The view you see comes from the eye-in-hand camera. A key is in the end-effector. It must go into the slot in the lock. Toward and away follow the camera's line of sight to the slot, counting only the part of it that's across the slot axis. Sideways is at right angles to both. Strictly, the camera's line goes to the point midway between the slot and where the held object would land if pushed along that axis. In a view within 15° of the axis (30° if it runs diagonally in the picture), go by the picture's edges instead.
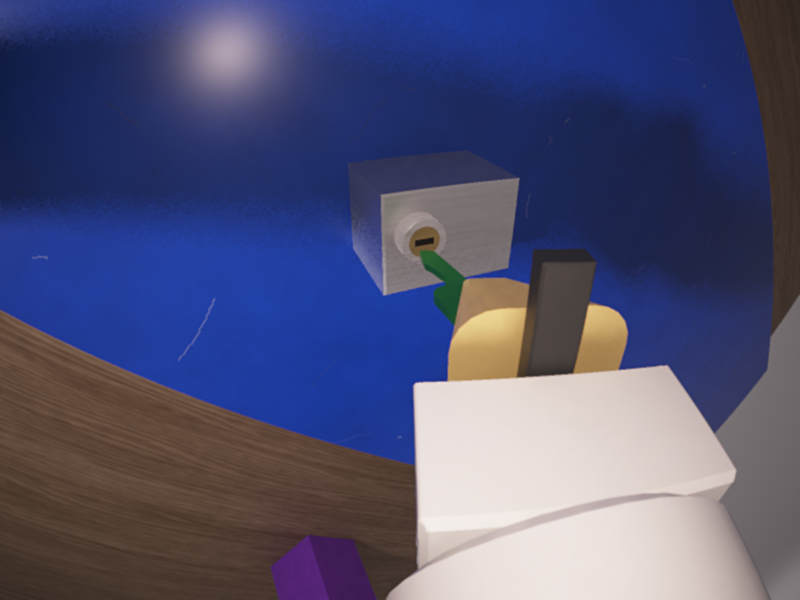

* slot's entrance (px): [424, 241]
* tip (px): [422, 253]
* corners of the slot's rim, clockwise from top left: [415, 240], [434, 236], [433, 243], [415, 246]
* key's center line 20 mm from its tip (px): [444, 273]
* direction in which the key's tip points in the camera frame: [-0.36, -0.46, 0.81]
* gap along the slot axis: 8.9 mm
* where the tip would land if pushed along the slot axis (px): [413, 243]
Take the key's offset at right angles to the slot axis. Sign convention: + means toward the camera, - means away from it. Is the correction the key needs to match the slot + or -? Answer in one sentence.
The correction is -.
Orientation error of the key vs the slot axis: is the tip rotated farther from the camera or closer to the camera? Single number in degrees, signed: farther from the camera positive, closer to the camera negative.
+4
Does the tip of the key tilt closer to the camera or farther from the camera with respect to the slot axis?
farther
